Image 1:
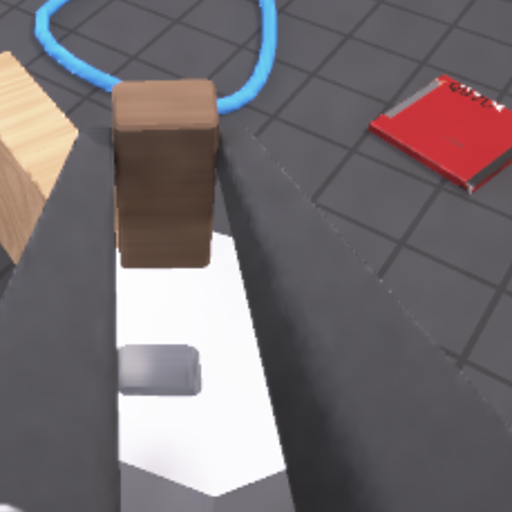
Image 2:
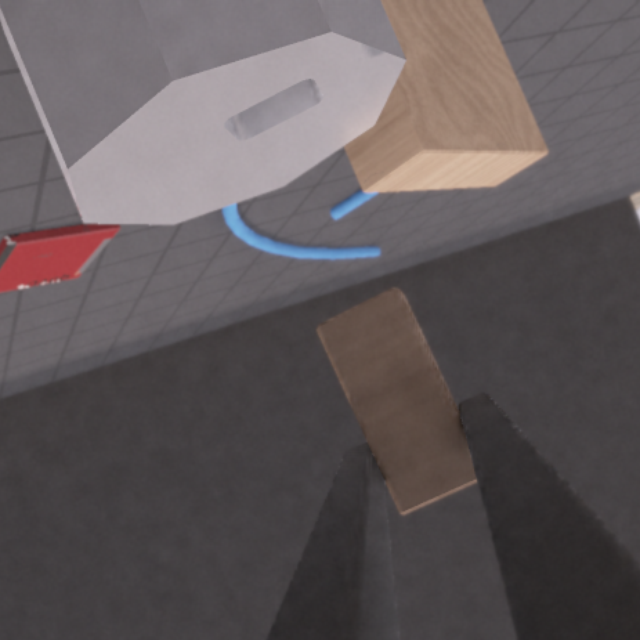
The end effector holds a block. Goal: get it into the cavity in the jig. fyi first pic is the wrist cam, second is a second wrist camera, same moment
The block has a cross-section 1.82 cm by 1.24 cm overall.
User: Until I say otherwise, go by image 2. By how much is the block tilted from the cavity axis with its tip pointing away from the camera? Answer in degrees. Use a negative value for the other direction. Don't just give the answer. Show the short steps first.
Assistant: If it were straight, the block would be seen about 82° from end-on
It's seen about 77° from end-on
Its back end leans 82 - 77 = 5° towards the camera, so its tip points away from the camera
So: 5

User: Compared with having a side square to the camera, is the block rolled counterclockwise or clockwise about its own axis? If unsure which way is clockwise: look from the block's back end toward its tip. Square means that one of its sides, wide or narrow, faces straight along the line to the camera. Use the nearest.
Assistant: Counterclockwise

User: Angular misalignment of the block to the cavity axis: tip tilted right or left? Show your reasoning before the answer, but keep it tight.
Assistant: Tip at (360, 310)
30 mm back along its center line: (423, 446)
If it were straight, that would be at (419, 448)
The difference has a component of 4.1 px right
At about 5.06 px/mm, that's 4.1 / 5.06 = 0.8 mm
Its back end leans asin(0.8 / 30) = 2° that way, so its tip points left
So: Left
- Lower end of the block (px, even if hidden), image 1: (163, 246)
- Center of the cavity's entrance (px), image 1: (158, 369)
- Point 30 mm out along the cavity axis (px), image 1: (162, 288)
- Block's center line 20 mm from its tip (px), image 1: (164, 180)
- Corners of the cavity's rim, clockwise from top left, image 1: (115, 344), (198, 344), (203, 396), (115, 396)
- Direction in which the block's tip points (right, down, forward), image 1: [0.06, 0.71, 0.71]
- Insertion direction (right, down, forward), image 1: [0.03, 0.76, 0.66]
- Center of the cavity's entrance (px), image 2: (274, 111)
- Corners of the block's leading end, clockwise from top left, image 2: (316, 325), (394, 286), (402, 296), (329, 332)
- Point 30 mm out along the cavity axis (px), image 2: (332, 245)
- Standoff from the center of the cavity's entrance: 44.7 mm
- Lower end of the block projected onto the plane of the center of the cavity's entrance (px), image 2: (274, 108)
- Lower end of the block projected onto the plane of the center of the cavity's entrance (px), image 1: (157, 374)

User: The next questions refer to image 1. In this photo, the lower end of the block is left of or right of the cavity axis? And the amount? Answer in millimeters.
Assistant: 0.1 mm left
